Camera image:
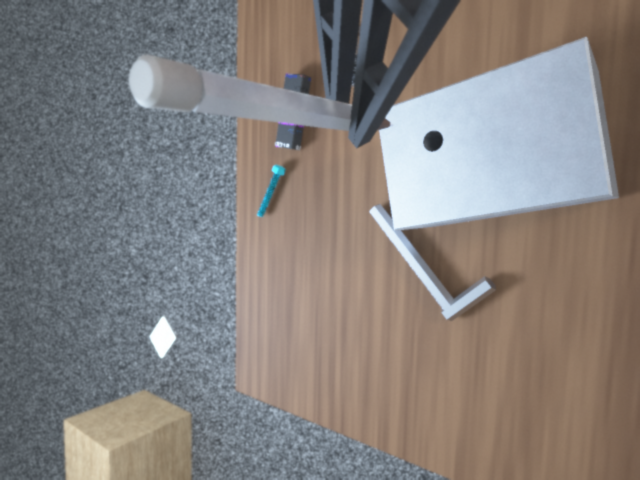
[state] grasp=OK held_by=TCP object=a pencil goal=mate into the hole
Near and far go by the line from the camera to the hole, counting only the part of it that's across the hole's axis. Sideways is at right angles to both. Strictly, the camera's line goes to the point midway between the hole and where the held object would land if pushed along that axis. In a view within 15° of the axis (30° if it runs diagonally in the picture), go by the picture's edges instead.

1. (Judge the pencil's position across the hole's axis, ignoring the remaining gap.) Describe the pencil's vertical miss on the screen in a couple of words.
Too far up

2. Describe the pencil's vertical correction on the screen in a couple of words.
Move it down

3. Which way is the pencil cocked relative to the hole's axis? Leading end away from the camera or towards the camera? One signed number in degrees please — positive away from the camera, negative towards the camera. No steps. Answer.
5

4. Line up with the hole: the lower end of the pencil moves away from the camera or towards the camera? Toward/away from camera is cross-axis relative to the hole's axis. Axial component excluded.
Towards

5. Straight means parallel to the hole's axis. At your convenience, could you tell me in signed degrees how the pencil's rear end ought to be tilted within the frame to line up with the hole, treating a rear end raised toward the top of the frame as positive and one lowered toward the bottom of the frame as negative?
+3°

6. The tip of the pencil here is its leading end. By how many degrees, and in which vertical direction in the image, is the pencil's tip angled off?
3° up
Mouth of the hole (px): (433, 141)
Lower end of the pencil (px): (392, 125)
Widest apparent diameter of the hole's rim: 22 px
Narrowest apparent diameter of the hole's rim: 19 px
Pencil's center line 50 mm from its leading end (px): (317, 111)
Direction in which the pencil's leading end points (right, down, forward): [0.54, -0.15, 0.83]
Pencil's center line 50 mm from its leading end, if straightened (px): (306, 97)
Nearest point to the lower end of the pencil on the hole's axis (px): (397, 130)
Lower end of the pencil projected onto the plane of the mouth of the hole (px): (428, 136)
